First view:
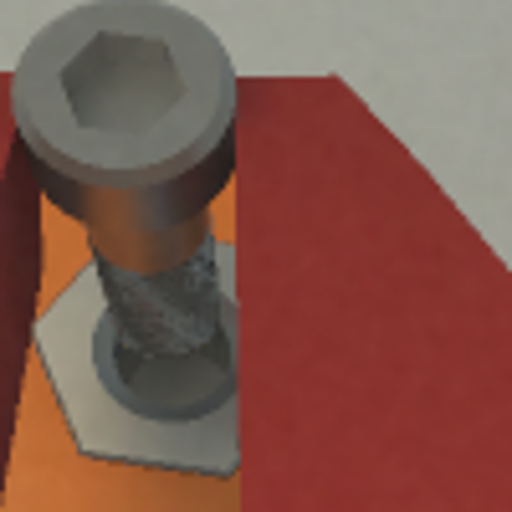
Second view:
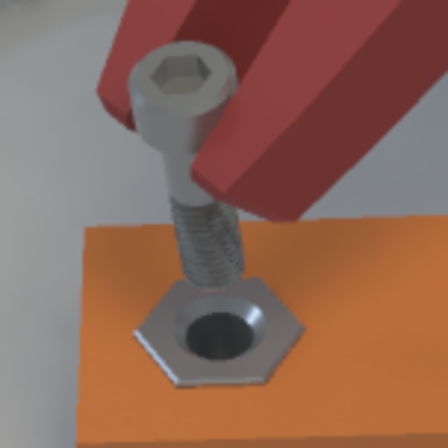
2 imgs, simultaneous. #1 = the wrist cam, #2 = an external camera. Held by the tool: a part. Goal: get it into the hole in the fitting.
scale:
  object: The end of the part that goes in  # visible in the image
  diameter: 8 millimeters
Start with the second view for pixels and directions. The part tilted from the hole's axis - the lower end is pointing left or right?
right
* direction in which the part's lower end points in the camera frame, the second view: [0.14, 0.68, 0.72]
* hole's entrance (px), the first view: (171, 348)
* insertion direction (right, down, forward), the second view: [0.06, 0.76, 0.65]
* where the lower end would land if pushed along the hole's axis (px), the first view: (171, 343)
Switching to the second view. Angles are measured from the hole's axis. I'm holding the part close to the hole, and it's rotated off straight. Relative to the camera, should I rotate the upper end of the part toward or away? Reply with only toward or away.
away
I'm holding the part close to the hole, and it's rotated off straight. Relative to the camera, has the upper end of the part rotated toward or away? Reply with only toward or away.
toward
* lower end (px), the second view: (214, 269)
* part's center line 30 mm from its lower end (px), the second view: (185, 98)
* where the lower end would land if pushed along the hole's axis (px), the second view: (217, 329)
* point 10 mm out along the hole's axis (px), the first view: (166, 316)
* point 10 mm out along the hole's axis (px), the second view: (216, 269)
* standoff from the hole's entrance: 10 mm
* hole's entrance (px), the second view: (219, 327)
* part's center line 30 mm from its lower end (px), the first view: (128, 115)
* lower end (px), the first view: (166, 310)
